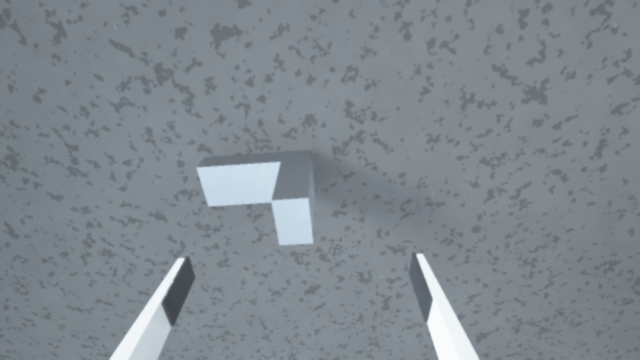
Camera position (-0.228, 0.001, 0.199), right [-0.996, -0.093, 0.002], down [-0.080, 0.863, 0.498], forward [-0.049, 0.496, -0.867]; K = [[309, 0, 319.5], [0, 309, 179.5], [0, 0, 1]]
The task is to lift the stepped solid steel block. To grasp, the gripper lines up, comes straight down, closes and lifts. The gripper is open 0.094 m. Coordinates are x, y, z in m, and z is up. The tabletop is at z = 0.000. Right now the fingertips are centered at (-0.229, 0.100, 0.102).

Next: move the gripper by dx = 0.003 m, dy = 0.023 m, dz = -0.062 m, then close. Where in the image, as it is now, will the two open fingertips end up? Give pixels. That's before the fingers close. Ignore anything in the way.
(225, 220) and (372, 218)

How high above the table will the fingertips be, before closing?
0.040 m

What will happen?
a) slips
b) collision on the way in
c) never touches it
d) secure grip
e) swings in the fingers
d

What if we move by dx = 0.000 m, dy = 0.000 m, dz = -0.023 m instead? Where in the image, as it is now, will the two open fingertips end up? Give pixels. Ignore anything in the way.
(209, 232) and (398, 228)

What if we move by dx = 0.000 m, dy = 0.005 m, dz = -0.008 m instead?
(200, 260) and (403, 257)

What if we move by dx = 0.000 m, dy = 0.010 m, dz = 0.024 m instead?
(172, 333) and (420, 329)

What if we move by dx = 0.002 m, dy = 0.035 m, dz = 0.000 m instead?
(196, 318) and (389, 315)

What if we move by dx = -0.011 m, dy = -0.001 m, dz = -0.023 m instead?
(231, 232) and (419, 229)

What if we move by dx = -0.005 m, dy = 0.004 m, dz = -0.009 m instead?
(211, 258) and (414, 255)

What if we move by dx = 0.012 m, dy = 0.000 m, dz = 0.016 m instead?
(146, 296) and (390, 292)

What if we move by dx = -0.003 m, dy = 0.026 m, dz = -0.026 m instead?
(220, 266) and (391, 263)
